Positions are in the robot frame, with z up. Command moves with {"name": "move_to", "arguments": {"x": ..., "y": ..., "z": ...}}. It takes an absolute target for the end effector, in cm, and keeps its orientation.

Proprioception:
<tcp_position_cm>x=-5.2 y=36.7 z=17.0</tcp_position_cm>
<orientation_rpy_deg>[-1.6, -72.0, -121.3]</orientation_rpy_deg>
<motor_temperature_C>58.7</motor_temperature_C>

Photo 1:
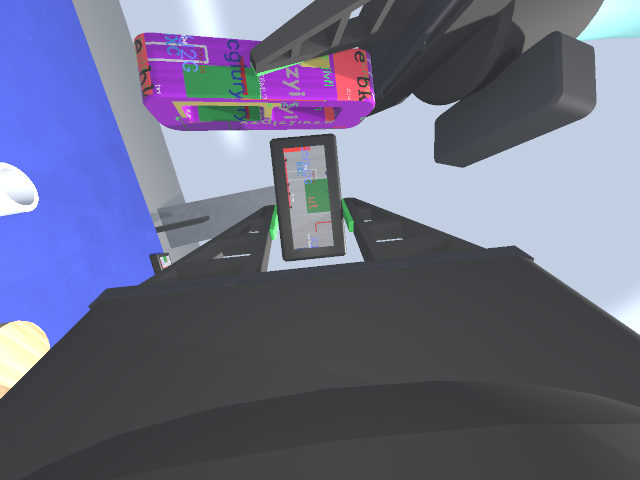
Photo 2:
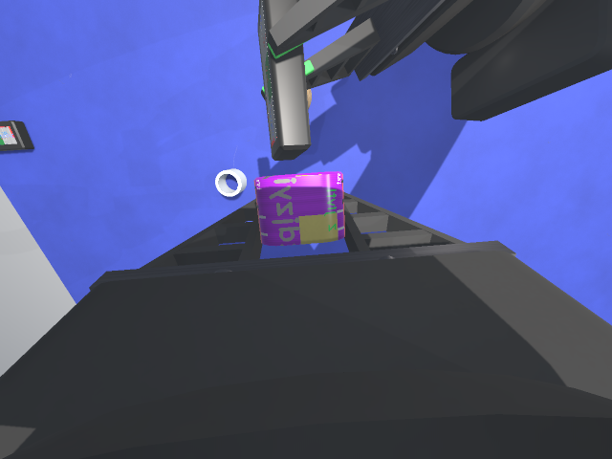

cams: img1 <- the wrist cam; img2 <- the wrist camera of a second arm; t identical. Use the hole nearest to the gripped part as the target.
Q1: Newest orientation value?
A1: [-1.6, -72.0, -121.3]
